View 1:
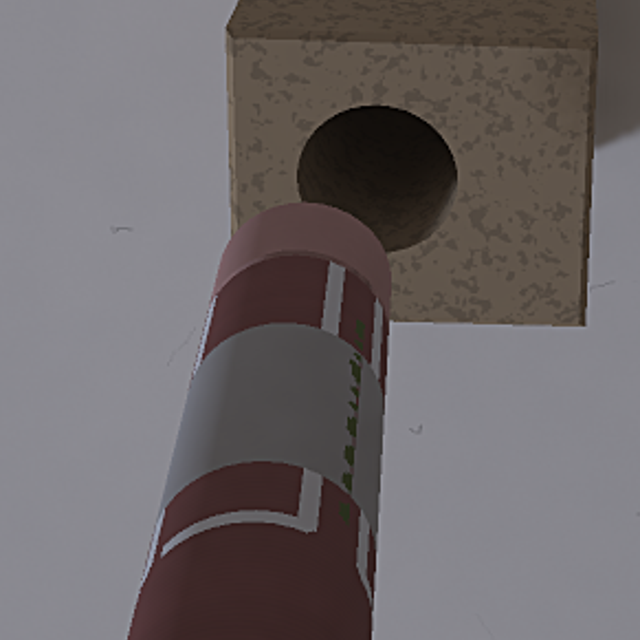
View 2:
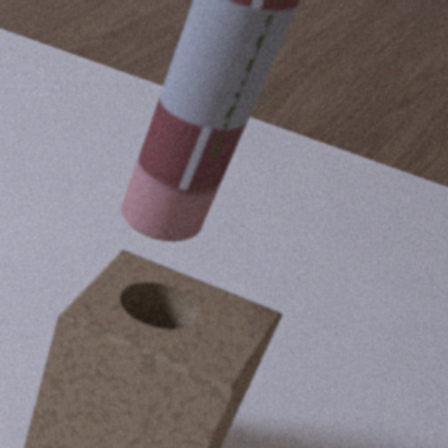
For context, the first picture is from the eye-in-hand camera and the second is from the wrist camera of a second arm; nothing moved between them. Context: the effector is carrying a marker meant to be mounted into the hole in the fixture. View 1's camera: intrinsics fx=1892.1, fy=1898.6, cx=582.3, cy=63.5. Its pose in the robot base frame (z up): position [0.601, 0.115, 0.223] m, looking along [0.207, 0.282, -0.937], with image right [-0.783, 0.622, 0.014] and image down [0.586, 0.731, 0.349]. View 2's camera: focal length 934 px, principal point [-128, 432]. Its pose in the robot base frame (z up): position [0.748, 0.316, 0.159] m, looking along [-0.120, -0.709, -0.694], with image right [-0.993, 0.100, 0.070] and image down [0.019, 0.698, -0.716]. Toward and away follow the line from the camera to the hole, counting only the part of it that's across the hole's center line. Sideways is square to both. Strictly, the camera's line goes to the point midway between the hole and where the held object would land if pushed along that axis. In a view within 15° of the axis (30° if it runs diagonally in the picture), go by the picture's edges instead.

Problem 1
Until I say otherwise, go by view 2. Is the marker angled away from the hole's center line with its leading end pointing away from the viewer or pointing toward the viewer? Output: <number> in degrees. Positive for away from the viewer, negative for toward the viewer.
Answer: 1
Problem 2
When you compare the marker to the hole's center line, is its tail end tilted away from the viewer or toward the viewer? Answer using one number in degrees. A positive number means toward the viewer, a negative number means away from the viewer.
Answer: 1
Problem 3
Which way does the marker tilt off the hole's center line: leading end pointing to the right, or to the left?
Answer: left
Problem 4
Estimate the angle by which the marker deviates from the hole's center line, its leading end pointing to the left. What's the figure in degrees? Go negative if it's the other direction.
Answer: 3
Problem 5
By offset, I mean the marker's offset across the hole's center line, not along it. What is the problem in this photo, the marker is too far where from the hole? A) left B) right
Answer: A
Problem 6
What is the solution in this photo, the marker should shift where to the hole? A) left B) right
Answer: B
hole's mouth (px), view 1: [377, 180]
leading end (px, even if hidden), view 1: [305, 276]
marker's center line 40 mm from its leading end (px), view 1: [268, 525]
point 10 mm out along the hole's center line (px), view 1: [368, 222]
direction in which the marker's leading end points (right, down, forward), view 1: [-0.07, -0.35, 0.93]
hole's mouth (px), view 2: [158, 305]
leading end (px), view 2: [159, 221]
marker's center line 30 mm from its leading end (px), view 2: [217, 73]
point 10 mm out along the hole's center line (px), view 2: [173, 264]
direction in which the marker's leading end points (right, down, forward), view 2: [-0.11, 0.69, 0.71]
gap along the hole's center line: 18.7 mm
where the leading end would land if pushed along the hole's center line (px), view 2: [133, 299]
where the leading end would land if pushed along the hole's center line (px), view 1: [328, 192]
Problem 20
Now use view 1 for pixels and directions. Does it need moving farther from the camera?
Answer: No.
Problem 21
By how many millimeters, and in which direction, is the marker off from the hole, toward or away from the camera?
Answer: 2.6 mm away from the camera
